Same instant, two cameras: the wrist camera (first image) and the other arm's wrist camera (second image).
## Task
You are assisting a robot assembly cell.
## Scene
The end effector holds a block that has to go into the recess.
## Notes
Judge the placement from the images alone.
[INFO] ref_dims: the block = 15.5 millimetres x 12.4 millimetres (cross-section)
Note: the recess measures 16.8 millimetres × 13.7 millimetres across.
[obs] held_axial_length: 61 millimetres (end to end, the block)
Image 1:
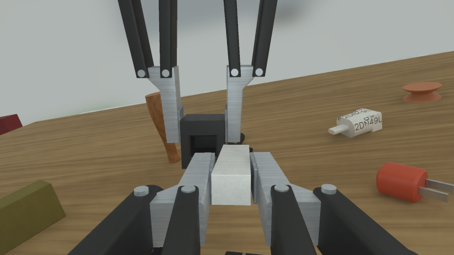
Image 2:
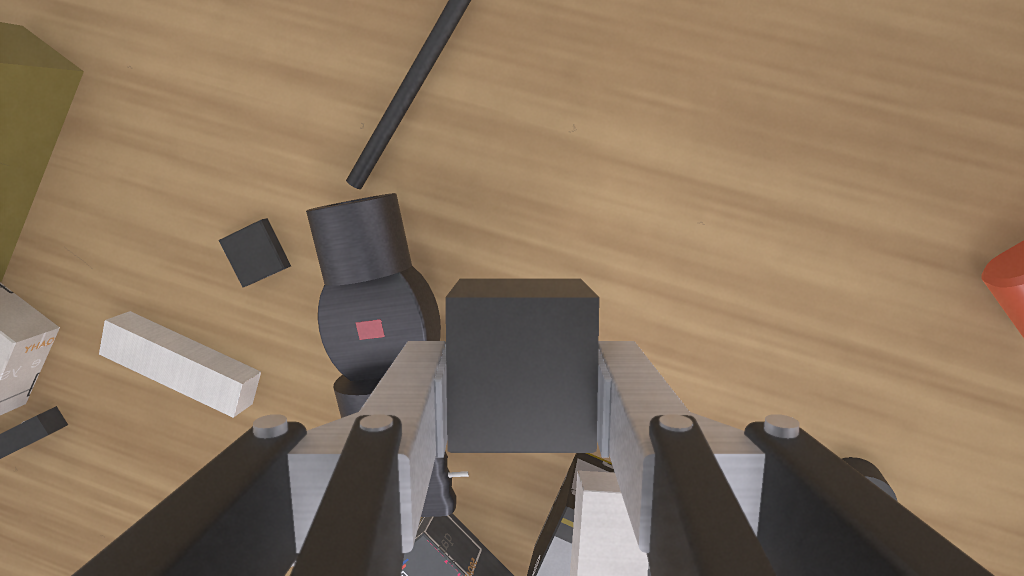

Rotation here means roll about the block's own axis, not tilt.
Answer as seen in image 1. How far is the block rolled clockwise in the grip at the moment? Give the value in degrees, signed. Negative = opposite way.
0
